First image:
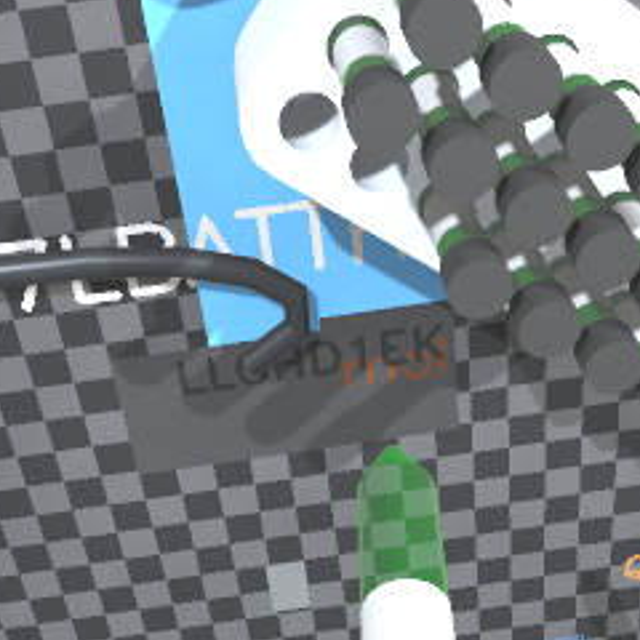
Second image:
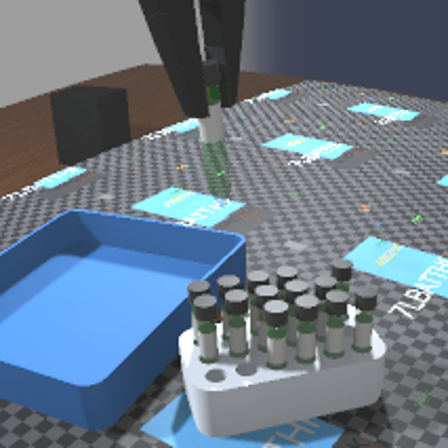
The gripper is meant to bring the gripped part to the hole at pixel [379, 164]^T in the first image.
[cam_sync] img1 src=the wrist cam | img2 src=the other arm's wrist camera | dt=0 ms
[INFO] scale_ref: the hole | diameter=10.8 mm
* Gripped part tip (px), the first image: (392, 452)
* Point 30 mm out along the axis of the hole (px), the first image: (404, 239)
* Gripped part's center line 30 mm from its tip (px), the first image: (406, 622)
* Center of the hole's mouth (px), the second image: (246, 369)
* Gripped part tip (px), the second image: (222, 205)
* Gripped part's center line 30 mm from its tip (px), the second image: (212, 135)
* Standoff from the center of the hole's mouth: 87 mm
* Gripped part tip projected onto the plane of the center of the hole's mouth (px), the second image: (232, 379)
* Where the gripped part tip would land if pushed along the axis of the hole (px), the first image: (324, 163)
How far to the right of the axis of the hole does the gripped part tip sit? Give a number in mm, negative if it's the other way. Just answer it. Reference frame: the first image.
-9
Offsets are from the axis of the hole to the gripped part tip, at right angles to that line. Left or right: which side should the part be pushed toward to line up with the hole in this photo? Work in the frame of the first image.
right
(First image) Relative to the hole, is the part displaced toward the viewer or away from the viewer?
Toward the viewer
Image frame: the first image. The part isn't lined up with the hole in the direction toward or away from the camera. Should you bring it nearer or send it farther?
Farther
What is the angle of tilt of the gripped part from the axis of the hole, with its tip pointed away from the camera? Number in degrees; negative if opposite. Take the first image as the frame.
3
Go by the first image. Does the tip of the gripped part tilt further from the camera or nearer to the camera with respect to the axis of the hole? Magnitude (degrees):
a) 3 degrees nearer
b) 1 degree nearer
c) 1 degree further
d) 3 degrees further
d
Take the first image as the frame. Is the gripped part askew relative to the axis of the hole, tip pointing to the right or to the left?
Right
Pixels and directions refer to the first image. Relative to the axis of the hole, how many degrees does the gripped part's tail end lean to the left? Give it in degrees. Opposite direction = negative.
5
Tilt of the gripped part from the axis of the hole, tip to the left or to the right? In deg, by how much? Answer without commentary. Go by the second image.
Right, 5 degrees
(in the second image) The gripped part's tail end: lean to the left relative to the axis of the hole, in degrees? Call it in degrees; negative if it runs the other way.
5
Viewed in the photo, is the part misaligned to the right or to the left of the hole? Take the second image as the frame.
Left
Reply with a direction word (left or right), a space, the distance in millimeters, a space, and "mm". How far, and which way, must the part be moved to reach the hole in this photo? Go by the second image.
right 7 mm
